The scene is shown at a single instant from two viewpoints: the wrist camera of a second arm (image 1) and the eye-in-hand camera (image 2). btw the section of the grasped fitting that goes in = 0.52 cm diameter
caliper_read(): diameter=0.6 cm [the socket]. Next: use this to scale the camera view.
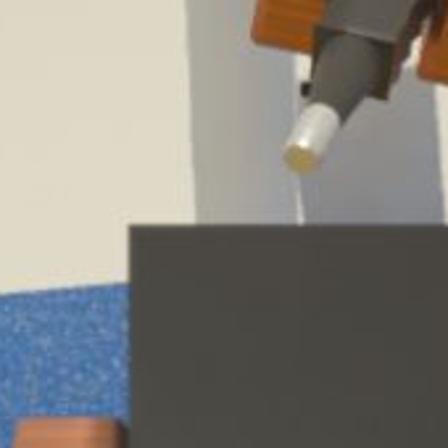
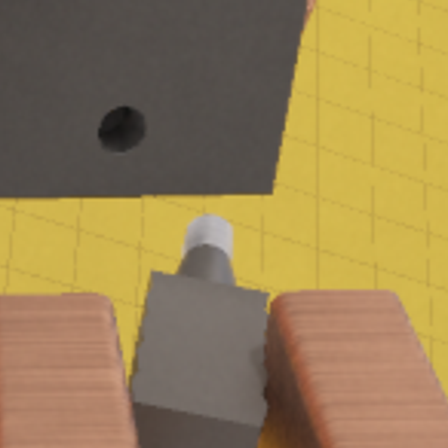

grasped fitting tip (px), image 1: (300, 159)
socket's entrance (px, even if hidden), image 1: (320, 336)
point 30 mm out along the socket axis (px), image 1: (302, 152)
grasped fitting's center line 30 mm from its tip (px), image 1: (371, 26)
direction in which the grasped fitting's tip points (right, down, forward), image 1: [-0.40, 0.75, -0.52]
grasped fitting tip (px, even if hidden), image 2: (209, 234)
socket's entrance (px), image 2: (122, 130)
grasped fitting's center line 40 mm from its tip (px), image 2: (189, 425)
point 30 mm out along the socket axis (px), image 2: (210, 226)
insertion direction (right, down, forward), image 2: [-0.23, -0.49, 0.84]
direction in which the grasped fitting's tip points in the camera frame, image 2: [0.17, -0.51, 0.84]
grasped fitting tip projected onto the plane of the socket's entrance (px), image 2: (121, 139)
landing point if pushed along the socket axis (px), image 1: (317, 342)
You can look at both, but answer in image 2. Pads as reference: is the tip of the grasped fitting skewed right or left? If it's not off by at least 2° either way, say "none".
right
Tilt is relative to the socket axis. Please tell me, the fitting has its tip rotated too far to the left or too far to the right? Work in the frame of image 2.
Too far to the right.
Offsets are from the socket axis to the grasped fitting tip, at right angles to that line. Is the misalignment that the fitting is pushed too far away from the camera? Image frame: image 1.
Yes
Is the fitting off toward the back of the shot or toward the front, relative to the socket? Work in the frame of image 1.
Toward the back
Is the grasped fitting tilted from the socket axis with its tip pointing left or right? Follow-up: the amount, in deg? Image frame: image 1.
left, 22°
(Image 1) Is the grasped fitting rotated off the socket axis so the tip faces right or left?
left
